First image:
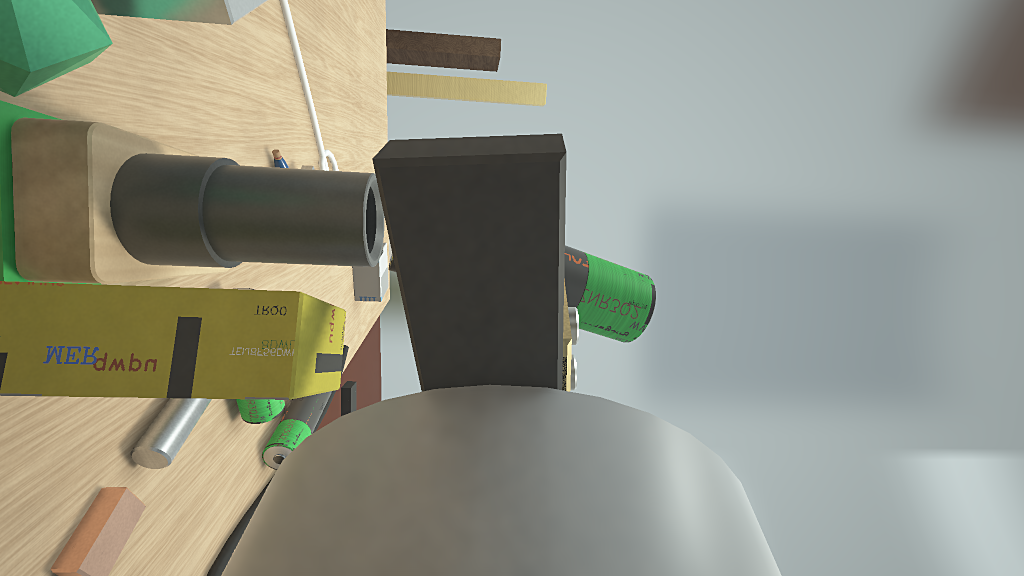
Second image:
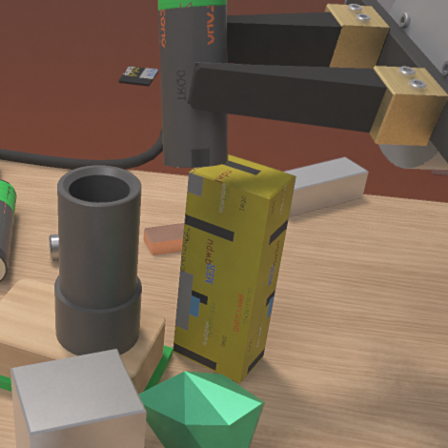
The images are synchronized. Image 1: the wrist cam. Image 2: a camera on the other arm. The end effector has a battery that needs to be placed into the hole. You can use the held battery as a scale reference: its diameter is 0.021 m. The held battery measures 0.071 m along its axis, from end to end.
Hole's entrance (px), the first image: (375, 220)
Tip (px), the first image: (400, 229)
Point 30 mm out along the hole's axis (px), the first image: (470, 225)
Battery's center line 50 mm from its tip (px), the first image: (574, 288)
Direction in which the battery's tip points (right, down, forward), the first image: [-0.91, -0.30, -0.29]
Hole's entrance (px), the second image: (99, 184)
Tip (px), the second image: (195, 163)
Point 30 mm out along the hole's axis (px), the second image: (100, 102)
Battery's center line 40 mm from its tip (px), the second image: (192, 35)
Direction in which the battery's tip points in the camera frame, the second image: [0.06, 0.96, 0.28]
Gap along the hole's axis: 13.1 mm
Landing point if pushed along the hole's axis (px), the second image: (192, 198)
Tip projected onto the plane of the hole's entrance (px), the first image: (346, 227)
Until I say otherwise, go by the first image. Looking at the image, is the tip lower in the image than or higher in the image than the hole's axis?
Lower
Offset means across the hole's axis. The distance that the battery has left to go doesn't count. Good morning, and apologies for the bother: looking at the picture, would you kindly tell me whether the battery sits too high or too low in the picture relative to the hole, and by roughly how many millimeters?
Too low, by 2.2 mm
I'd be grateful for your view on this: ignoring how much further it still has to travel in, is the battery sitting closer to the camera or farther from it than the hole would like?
closer
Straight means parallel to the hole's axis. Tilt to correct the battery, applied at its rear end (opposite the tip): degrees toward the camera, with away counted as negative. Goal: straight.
11°
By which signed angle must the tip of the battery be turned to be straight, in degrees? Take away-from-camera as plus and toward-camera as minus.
+11°
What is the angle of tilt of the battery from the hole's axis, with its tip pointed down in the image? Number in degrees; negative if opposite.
-17
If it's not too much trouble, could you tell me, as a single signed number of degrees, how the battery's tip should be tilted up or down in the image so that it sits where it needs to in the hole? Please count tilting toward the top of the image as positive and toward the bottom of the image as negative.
-17°
